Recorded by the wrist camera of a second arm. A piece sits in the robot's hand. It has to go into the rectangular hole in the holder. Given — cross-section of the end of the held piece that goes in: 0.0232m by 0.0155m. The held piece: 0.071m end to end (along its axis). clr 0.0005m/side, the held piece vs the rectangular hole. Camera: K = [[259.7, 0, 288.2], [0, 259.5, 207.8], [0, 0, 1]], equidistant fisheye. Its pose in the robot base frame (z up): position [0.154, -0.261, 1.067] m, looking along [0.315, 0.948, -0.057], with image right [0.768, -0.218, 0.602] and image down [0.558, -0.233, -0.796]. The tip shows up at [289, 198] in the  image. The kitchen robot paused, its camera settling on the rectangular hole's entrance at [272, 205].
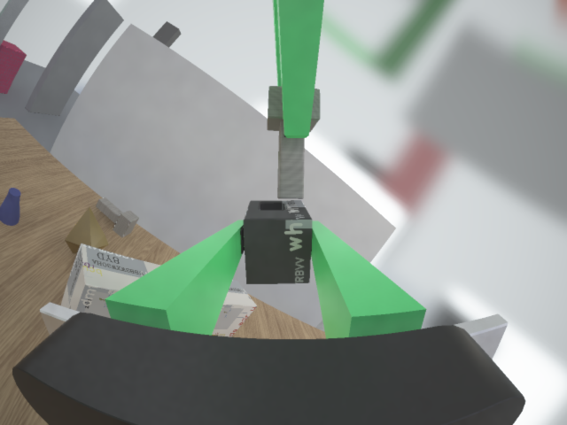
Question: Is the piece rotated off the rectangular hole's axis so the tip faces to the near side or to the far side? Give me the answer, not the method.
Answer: near side
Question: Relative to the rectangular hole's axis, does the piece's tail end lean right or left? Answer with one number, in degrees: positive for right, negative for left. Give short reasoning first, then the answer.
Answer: Tip at [289, 198]
30 mm back along its center line: [290, 153]
If it were straight, that would be at [290, 152]
The difference has a component of 0.8 px right
At about 1.54 px/mm, that's 0.8 / 1.54 = 0.5 mm
Its tail end leans asin(0.5 / 30) = 1° that way, so its tip points left
Answer: 1
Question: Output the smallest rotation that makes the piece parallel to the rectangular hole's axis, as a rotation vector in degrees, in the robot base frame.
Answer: [9, -3, 7]
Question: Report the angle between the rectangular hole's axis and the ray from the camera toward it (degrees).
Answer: 77
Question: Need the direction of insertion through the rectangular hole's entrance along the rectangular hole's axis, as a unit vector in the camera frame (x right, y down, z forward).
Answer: [-0.01, 0.97, 0.24]
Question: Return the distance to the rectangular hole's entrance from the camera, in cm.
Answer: 17.3 cm
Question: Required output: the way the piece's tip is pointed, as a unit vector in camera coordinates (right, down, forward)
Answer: [-0.02, 1.00, 0.04]
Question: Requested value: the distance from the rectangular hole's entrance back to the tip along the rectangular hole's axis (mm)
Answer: 4.9
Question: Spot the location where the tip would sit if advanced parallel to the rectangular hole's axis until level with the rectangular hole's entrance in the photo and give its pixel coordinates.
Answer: [289, 206]
